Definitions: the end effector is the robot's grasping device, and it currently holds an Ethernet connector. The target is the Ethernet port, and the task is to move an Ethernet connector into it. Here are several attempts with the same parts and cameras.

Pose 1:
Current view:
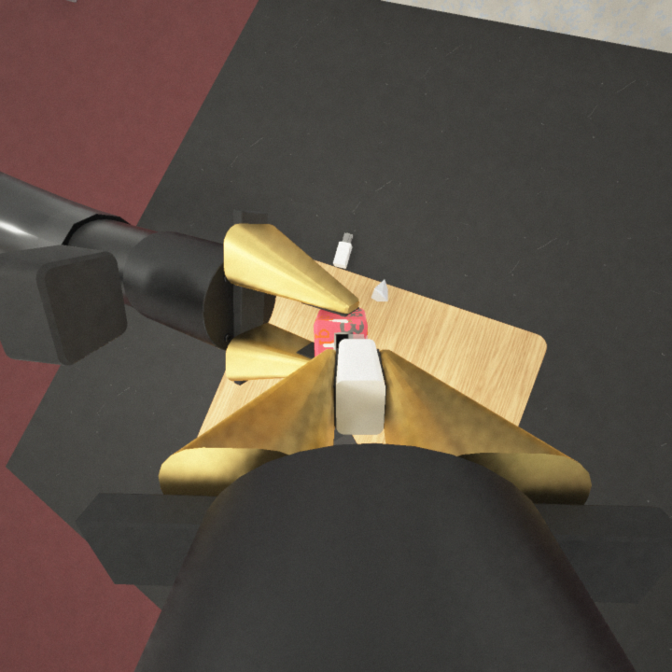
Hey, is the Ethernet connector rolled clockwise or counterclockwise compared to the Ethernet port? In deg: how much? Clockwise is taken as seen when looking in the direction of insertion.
1° clockwise
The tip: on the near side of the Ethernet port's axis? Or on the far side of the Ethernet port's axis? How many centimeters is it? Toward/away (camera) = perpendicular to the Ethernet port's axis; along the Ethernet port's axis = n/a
0.1 cm to the near side
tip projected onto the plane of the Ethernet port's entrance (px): (356, 345)

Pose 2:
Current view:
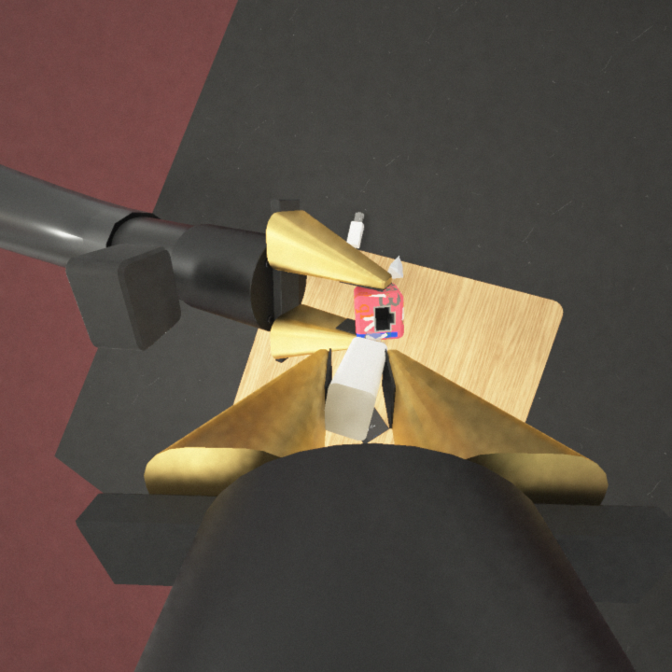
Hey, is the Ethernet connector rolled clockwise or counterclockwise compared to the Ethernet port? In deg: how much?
15° clockwise
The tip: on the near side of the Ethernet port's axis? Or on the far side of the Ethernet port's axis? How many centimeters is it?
0.3 cm to the far side
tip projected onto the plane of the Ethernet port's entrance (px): (369, 327)

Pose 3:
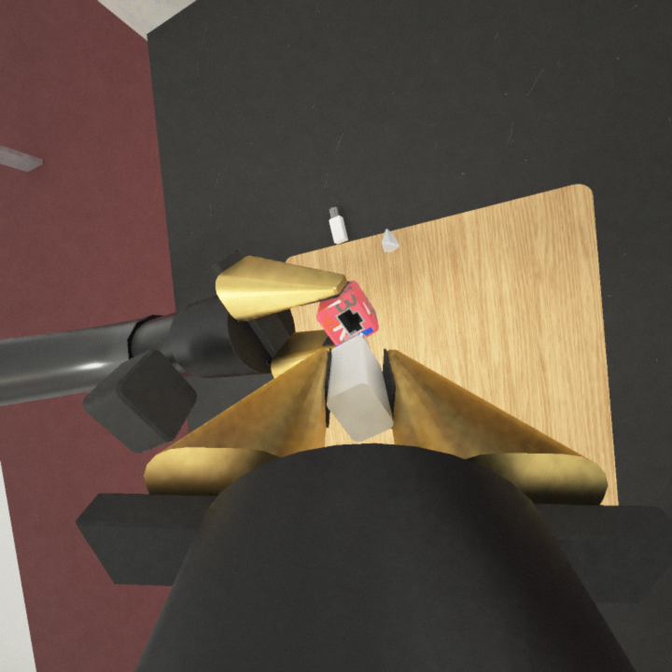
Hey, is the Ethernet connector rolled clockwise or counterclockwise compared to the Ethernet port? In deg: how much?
2° clockwise
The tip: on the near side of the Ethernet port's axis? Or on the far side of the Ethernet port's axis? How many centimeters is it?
0.4 cm to the far side
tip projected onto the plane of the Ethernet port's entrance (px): (354, 329)

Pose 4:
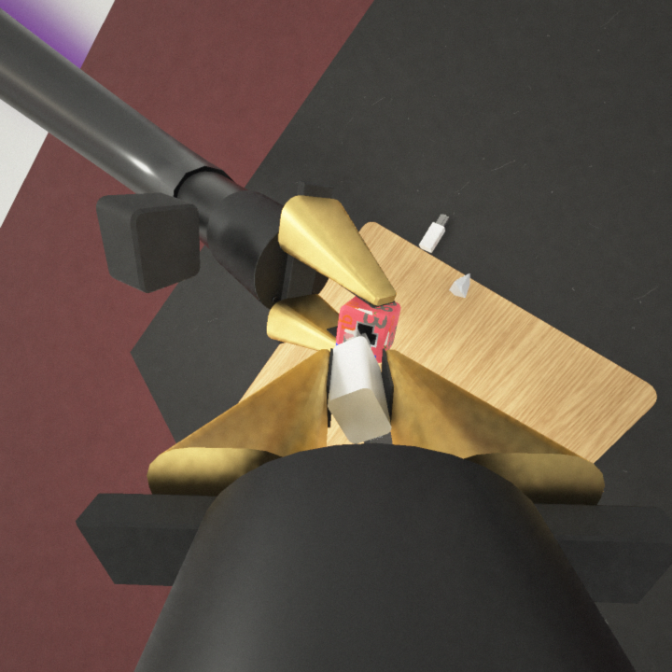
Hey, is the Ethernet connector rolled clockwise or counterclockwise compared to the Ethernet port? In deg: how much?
33° counterclockwise
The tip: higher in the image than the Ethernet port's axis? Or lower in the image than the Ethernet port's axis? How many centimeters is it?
0.1 cm lower
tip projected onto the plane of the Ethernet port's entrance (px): (359, 338)

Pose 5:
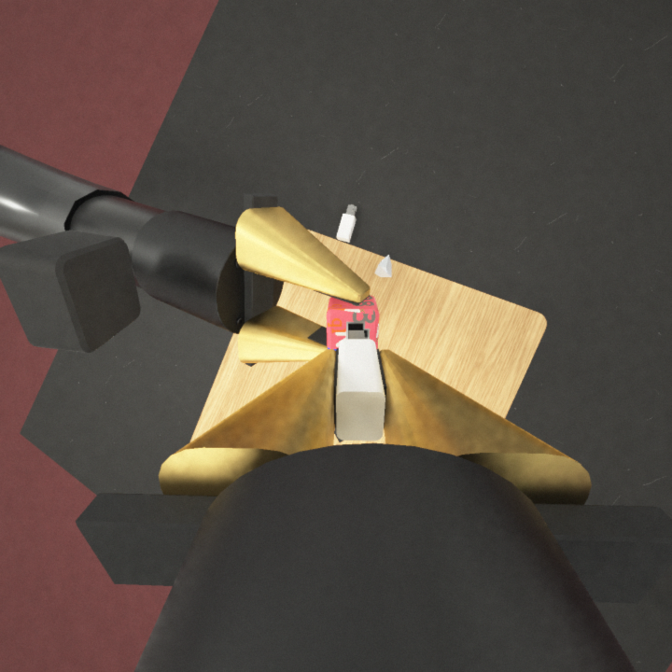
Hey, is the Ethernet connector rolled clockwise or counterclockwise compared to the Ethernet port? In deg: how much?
0°
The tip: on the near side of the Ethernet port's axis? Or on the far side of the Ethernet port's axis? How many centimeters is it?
0.0 cm
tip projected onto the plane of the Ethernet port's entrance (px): (355, 335)

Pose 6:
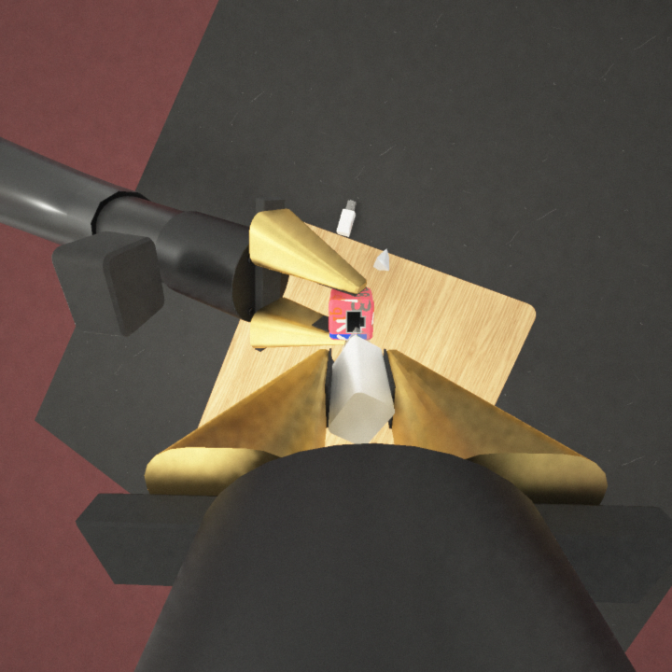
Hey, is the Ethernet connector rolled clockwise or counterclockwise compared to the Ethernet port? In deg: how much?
31° clockwise
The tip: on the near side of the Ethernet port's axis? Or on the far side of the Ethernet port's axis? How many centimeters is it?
0.4 cm to the near side
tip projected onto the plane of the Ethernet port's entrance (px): (354, 314)

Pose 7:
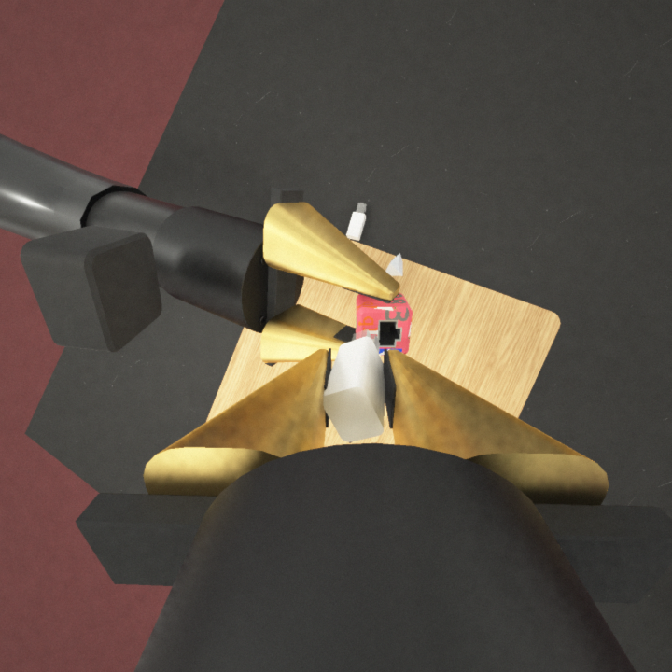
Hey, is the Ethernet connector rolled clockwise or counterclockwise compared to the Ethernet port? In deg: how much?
25° counterclockwise
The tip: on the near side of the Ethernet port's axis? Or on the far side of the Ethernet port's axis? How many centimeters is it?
0.0 cm
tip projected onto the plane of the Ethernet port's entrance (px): (365, 338)
